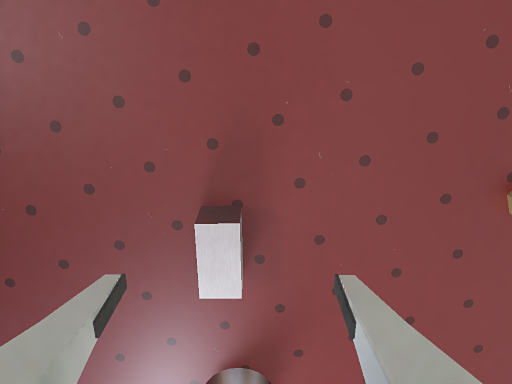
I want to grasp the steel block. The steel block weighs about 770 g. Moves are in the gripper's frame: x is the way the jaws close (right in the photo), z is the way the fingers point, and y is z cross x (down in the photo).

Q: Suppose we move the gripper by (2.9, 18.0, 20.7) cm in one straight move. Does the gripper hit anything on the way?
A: Yes
